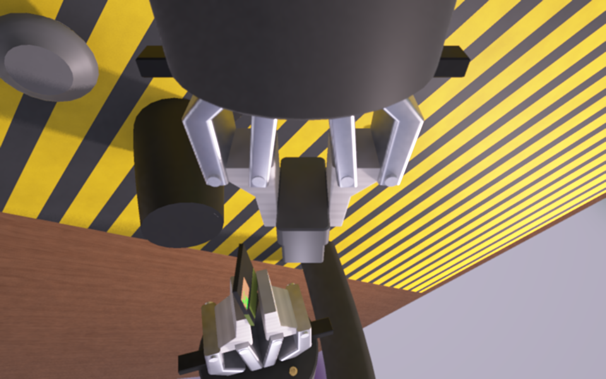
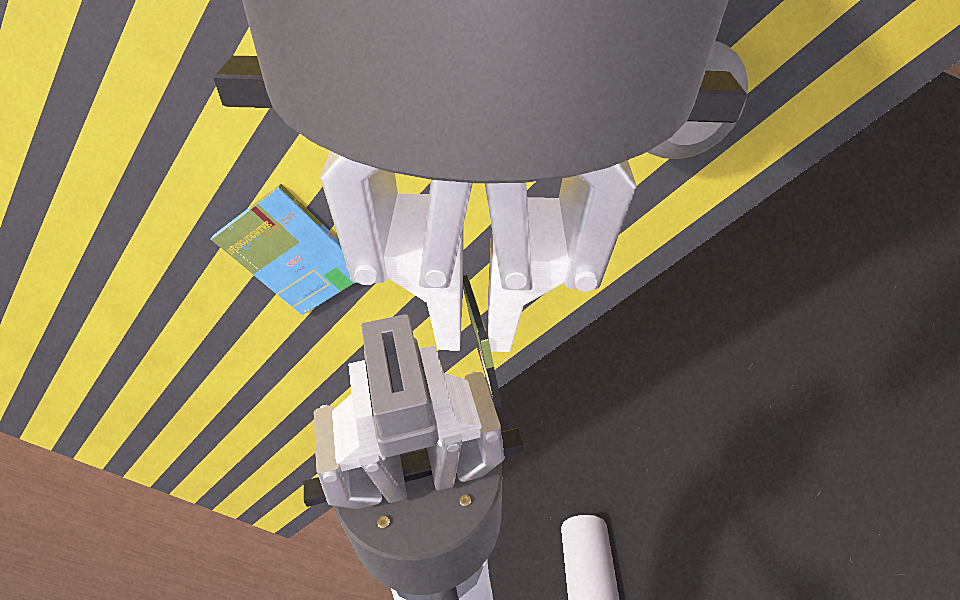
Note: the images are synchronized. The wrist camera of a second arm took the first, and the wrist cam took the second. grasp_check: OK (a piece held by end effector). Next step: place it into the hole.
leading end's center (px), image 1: (238, 266)
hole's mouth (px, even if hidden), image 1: (303, 226)
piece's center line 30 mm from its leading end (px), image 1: (253, 299)
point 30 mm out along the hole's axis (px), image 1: (303, 262)
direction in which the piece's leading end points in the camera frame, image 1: [-0.12, -0.71, -0.69]
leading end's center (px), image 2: (488, 374)
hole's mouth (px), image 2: (392, 359)
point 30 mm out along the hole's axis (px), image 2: (377, 294)
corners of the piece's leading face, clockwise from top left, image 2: (476, 345), (482, 343), (501, 406), (494, 408)
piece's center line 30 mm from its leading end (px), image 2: (474, 310)
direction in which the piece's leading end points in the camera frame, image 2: [0.13, 0.66, 0.74]
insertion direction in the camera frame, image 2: [0.02, 0.70, 0.71]
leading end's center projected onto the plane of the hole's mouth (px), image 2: (488, 383)
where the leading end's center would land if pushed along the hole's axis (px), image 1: (236, 259)
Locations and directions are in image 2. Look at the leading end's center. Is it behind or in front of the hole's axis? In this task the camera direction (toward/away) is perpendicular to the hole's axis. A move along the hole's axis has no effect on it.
in front
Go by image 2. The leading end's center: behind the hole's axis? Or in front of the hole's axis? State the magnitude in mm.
in front, 14.7 mm
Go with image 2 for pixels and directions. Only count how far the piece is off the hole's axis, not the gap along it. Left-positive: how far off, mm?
-29.4 mm
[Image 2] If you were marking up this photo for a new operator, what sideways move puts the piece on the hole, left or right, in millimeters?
Left, 29.4 mm
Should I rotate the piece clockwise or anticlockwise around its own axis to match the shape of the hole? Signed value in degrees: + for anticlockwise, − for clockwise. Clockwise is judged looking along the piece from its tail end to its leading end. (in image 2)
1
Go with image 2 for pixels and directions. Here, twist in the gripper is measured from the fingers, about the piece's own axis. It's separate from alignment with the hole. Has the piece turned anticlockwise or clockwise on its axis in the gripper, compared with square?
anticlockwise
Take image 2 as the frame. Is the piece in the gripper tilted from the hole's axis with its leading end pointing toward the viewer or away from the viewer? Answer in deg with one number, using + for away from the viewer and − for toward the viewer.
1
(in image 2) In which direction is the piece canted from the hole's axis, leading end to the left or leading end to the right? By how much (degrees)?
right, 7°
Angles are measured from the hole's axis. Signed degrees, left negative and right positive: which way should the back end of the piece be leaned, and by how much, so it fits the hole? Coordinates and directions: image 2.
+7°
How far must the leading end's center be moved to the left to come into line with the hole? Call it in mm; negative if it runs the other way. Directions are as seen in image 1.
-30.2
